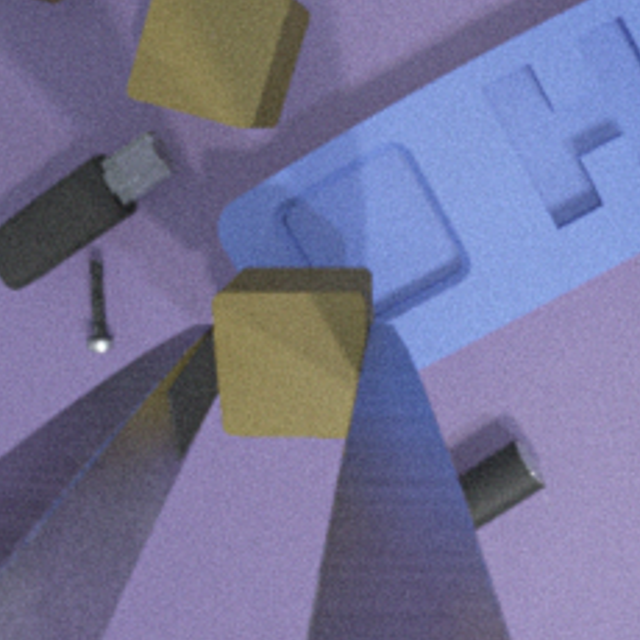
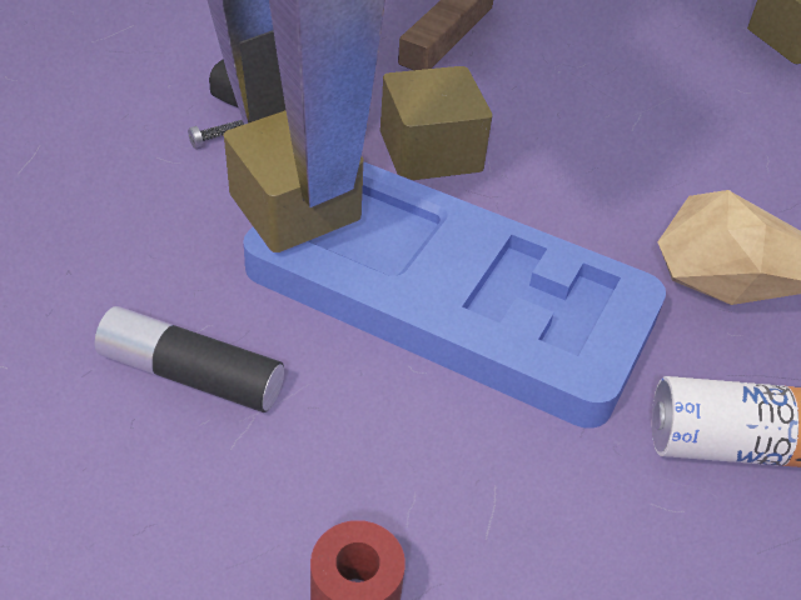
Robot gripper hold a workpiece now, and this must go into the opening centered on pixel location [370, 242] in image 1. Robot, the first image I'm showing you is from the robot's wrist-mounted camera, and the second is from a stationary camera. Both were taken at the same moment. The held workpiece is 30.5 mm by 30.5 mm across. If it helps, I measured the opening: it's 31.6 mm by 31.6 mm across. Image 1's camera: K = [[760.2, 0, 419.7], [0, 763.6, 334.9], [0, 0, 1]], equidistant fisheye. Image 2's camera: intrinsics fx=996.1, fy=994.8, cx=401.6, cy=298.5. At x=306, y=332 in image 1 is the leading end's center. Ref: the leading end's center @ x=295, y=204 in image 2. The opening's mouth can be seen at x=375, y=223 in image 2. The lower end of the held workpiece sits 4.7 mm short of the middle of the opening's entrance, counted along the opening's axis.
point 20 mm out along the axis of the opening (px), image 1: x=359, y=256
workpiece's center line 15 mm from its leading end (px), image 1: x=296, y=354
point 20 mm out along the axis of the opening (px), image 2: x=378, y=172
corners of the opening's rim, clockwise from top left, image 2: x=355, y=177, x=444, y=212, x=396, y=273, x=303, y=234
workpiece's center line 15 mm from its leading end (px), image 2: x=293, y=167
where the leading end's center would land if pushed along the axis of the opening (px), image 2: x=295, y=216
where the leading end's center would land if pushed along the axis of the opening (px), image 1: x=310, y=327
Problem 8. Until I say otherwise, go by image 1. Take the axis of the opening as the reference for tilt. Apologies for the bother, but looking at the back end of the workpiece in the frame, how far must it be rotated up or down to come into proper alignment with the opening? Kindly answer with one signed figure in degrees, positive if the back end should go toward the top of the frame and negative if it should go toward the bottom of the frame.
+2°
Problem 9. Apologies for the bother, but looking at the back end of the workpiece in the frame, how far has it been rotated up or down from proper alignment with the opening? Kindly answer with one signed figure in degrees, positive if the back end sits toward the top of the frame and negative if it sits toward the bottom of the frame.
-2°
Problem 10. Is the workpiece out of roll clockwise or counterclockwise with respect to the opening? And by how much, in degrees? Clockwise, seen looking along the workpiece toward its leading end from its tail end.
clockwise, 30°
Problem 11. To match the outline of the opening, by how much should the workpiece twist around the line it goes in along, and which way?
Anticlockwise, 30°.
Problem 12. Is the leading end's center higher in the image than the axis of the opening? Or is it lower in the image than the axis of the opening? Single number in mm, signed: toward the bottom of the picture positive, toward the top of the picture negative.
19.9
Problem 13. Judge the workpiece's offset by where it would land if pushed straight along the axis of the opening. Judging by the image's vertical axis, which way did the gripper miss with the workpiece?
Down
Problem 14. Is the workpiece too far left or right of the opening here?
left
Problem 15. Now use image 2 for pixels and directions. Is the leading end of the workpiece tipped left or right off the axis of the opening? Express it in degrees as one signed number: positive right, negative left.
0
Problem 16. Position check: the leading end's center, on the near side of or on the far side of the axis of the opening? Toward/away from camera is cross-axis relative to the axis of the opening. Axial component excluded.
far side
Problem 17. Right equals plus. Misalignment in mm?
-24.4 mm
